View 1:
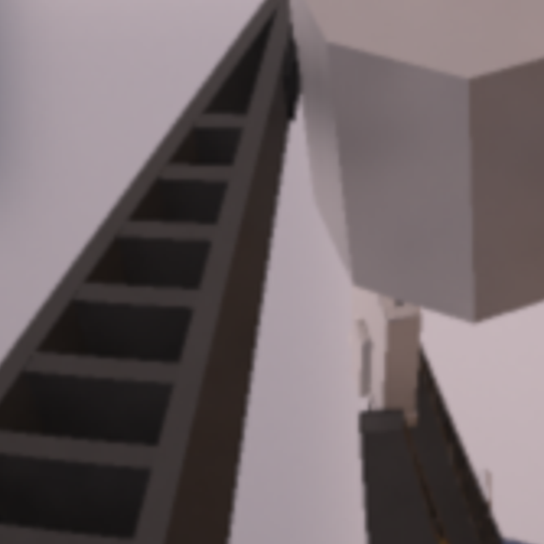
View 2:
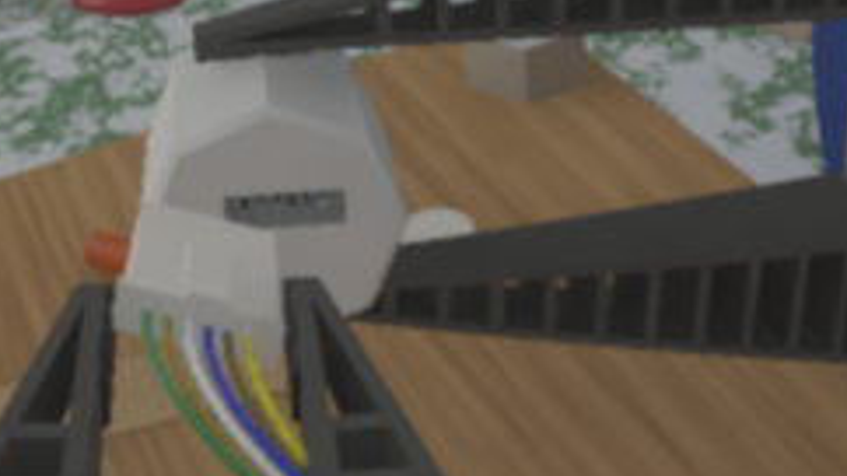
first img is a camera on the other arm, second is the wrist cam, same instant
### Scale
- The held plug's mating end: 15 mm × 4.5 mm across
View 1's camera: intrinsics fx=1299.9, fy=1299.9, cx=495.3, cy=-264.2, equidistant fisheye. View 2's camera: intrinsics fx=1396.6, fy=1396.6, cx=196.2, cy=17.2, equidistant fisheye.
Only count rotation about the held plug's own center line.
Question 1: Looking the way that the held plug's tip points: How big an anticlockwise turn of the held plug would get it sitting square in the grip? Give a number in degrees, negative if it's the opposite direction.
16.9
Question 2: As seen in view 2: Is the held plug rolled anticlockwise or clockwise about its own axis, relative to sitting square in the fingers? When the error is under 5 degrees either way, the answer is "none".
Clockwise
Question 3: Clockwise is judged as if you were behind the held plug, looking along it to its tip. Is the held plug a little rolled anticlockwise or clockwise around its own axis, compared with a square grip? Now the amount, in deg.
16.9 degrees clockwise
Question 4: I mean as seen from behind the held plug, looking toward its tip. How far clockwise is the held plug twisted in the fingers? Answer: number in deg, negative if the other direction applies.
16.9
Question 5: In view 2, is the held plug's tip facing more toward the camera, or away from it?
Away
